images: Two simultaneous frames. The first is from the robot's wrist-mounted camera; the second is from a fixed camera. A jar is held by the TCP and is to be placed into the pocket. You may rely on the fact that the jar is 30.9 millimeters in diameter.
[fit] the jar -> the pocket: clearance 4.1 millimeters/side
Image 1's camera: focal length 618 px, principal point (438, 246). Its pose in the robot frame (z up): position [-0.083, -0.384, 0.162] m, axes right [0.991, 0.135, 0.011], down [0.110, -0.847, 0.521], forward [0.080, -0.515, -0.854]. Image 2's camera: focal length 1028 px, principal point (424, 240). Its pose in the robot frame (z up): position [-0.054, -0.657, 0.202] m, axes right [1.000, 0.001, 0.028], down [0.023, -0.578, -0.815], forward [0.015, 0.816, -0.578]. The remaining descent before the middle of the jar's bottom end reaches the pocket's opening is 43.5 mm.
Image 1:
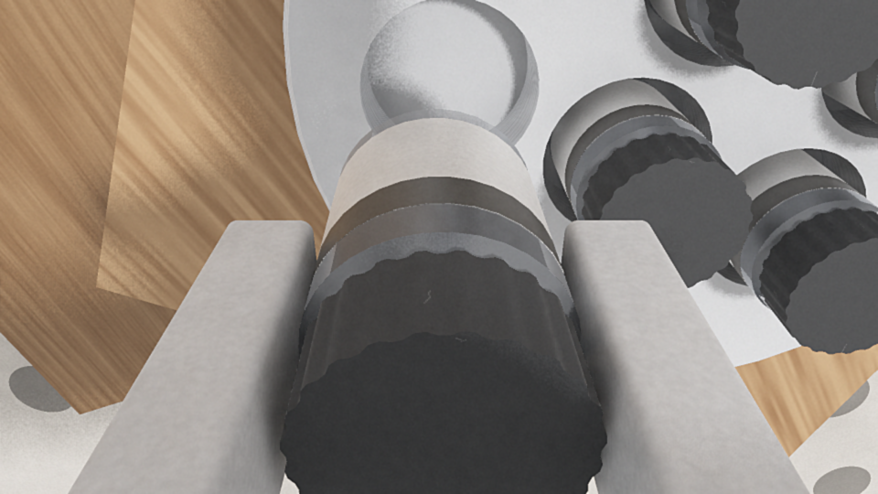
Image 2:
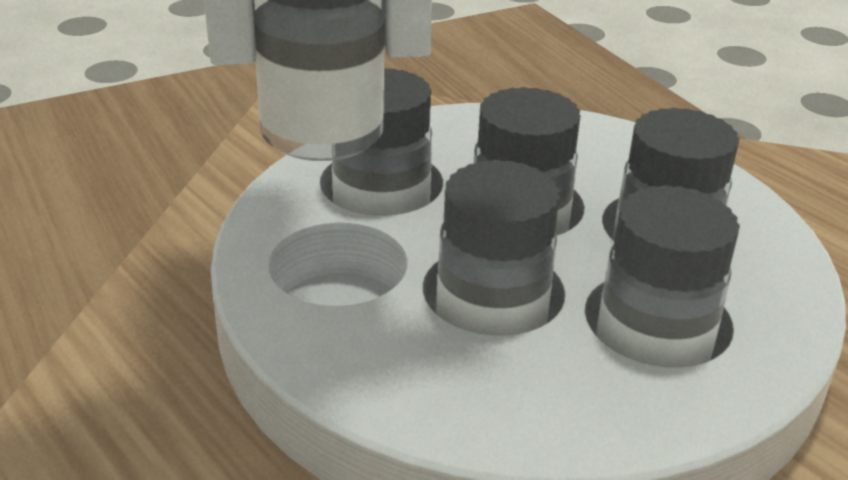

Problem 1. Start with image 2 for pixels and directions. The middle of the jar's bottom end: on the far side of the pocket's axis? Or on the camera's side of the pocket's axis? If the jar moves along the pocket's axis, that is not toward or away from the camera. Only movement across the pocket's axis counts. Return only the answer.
Camera's side

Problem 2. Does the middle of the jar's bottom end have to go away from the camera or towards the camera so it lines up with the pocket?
Away
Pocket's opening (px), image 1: (449, 91)
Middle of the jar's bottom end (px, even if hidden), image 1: (434, 197)
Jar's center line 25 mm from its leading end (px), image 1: (438, 287)
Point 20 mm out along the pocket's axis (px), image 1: (452, 124)
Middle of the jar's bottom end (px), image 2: (321, 133)
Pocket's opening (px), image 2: (338, 261)
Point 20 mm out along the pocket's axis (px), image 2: (336, 202)
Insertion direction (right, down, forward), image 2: [-0.03, 0.82, 0.58]
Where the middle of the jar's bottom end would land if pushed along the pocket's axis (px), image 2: (326, 270)
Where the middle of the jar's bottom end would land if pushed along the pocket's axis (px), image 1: (433, 108)
